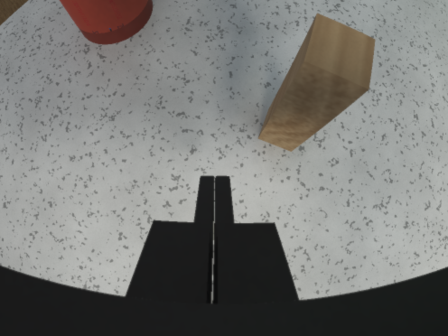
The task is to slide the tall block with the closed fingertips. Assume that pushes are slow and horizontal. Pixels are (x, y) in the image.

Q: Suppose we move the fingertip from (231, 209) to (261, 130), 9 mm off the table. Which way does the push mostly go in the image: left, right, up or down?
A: up

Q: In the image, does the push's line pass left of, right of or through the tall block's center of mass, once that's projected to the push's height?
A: Left of it

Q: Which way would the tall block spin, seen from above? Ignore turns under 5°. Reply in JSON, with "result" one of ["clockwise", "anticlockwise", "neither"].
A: {"result": "clockwise"}
